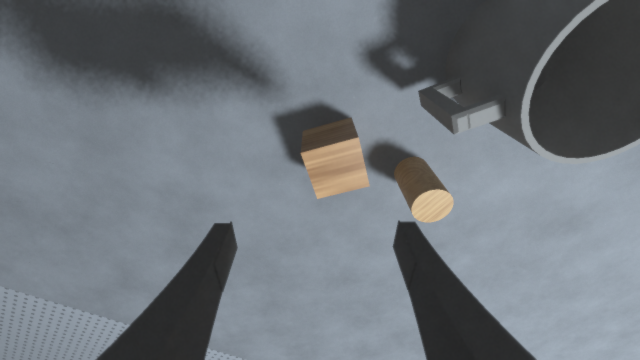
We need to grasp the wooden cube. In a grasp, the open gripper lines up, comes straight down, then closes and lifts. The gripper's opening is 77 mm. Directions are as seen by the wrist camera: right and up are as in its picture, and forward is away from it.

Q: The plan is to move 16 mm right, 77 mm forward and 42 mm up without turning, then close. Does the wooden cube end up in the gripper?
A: Yes.
